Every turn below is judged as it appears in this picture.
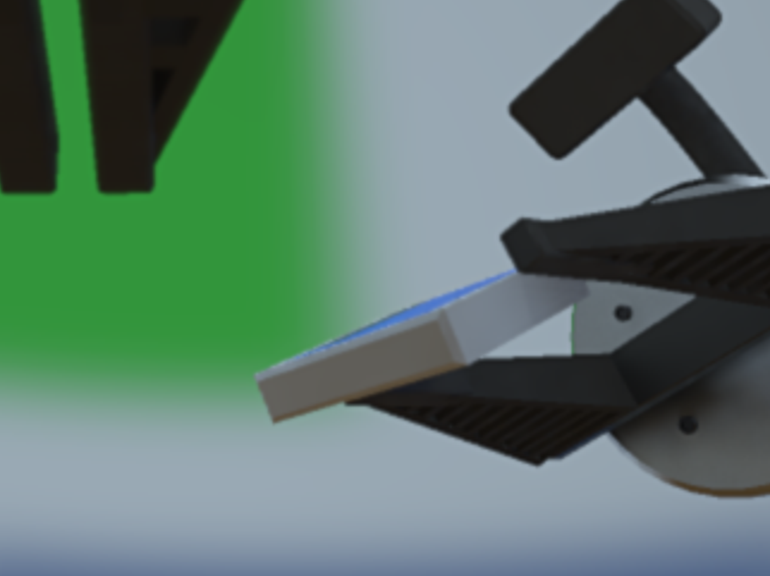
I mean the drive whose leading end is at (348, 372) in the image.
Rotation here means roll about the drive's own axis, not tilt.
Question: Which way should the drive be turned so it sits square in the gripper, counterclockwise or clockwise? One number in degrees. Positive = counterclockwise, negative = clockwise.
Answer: 16
